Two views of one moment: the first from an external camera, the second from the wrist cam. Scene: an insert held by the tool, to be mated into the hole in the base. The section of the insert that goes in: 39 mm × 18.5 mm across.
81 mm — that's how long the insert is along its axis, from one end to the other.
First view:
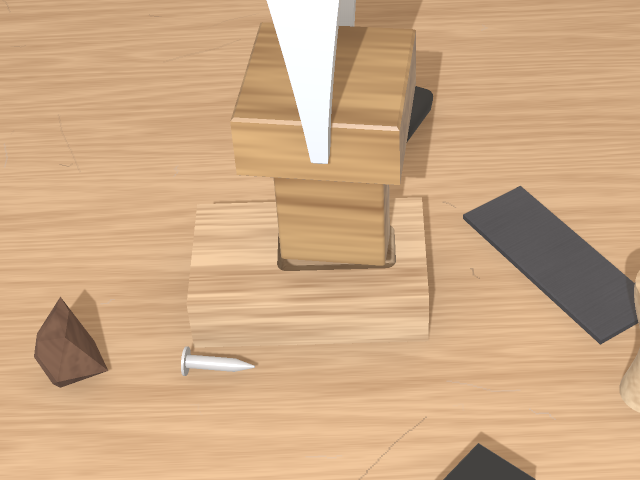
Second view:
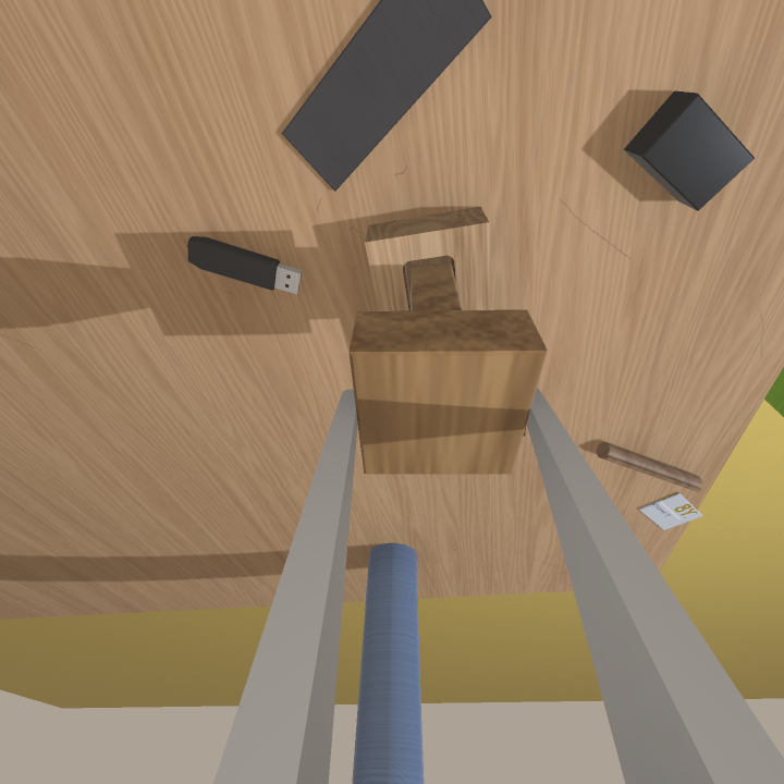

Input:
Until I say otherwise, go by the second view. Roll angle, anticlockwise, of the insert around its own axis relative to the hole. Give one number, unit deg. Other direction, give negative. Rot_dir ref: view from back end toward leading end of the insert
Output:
-8

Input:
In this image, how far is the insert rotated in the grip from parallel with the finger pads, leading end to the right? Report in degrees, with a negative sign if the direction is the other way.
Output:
1
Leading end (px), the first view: (335, 244)
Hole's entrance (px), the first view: (336, 247)
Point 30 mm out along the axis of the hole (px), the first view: (333, 187)
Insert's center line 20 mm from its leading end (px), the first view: (333, 205)
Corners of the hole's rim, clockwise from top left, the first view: (278, 227), (394, 223), (396, 267), (276, 271)
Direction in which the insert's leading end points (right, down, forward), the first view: [0.05, 0.72, 0.70]
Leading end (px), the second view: (429, 303)
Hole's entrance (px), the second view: (432, 302)
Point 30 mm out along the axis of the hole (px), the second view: (436, 336)
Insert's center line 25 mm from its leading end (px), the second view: (432, 331)
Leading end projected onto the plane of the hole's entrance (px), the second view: (429, 303)
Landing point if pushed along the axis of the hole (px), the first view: (335, 245)
